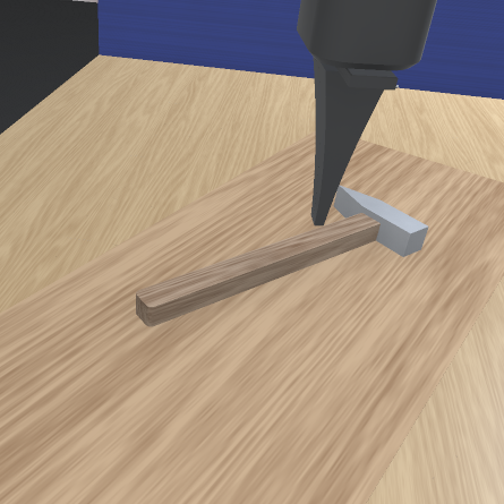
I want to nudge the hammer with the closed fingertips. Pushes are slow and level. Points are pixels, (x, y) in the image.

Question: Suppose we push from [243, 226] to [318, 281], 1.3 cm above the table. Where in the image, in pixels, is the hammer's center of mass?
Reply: [366, 227]

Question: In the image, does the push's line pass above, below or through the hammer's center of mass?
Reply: Below it

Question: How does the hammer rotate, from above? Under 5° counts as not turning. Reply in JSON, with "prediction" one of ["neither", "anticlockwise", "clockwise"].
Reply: {"prediction": "anticlockwise"}
